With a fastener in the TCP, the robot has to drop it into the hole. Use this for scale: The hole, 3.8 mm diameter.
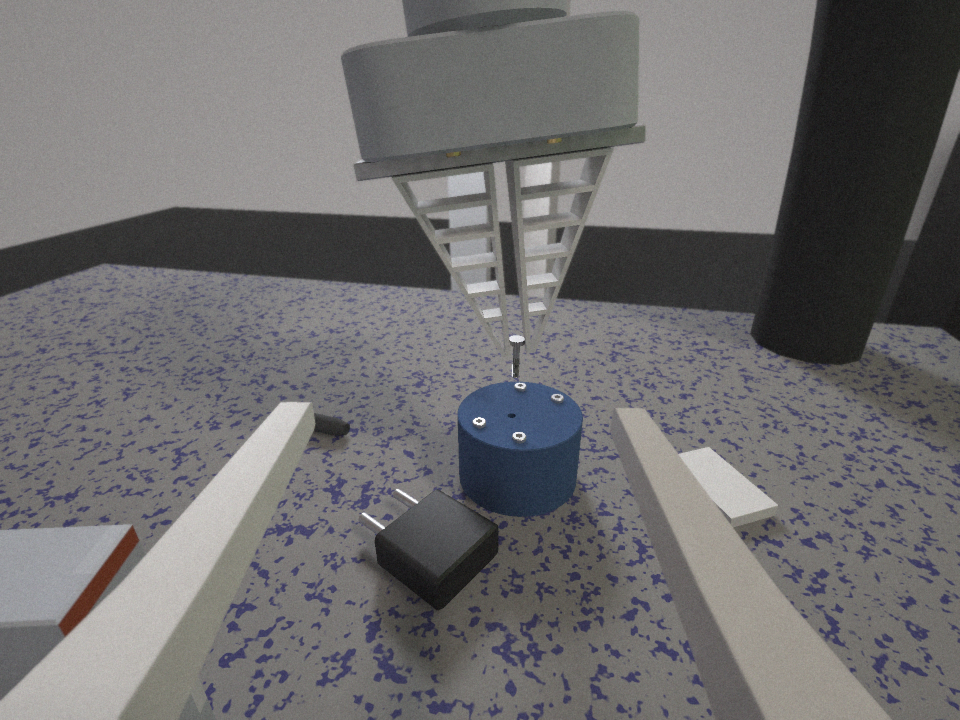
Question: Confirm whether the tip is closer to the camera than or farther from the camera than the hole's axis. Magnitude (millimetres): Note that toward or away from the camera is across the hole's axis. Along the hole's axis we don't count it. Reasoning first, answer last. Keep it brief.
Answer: Tip at (515, 376), hole at (511, 415)
Gap along the axis ≈ 17.6 mm
Pushed straight in, it lands at (514, 409)
Its miss has a component of 6.0 px farther from the camera
Scale that way ≈ 1.19 px/mm
Offset = 6.0 / 1.19 = 5.0 mm
Final answer: 5.0 mm farther

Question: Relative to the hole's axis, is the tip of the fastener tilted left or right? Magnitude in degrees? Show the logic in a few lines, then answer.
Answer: Tip at (515, 376)
10 mm back along its center line: (516, 356)
If it were straight, that would be at (516, 356)
The difference has a component of 0.0 px left
At about 2.28 px/mm, that's 0.0 / 2.28 = 0.0 mm
Its back end leans asin(0.0 / 10) = 0° that way
Final answer: 0 degrees
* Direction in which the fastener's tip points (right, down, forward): [0.01, 0.89, 0.46]
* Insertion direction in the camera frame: [0.01, 0.89, 0.46]
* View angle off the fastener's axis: 61 degrees
